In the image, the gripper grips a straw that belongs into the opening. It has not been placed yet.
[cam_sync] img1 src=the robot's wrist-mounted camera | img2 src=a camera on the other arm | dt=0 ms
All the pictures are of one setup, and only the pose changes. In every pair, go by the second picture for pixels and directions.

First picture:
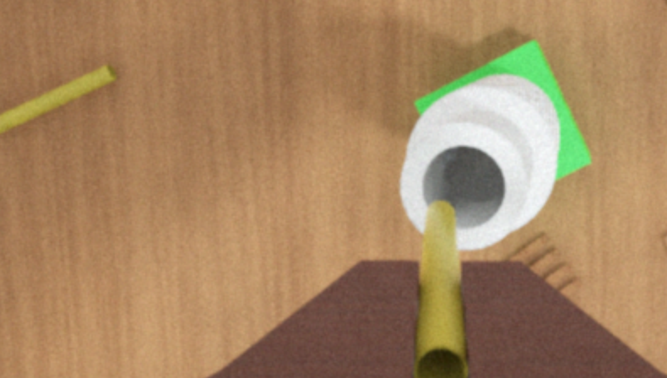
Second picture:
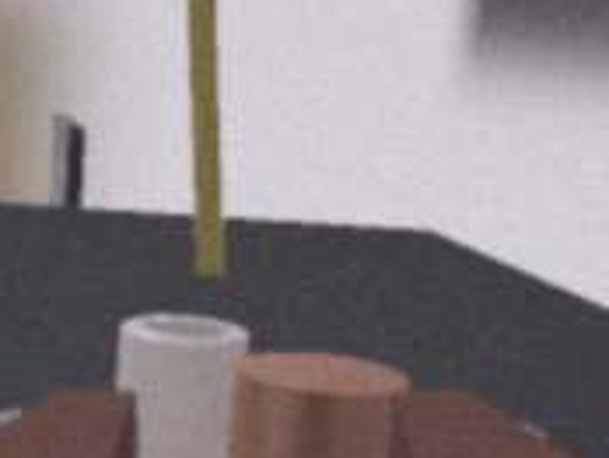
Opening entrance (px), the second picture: (184, 328)
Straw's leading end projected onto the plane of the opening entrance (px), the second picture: (206, 327)

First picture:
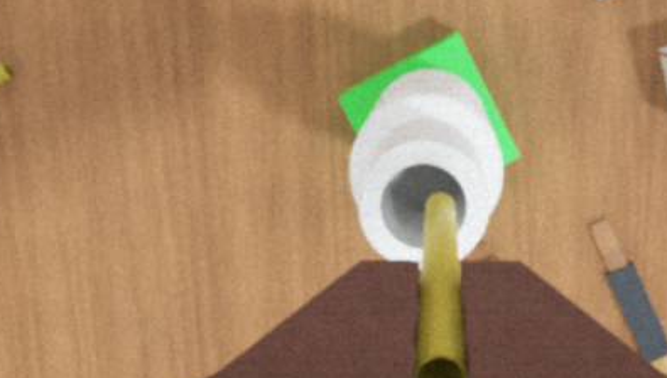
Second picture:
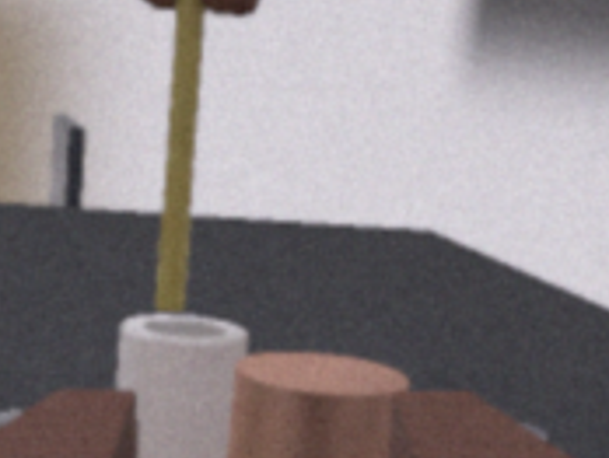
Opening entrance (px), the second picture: (184, 328)
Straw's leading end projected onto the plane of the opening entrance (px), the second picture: (168, 326)
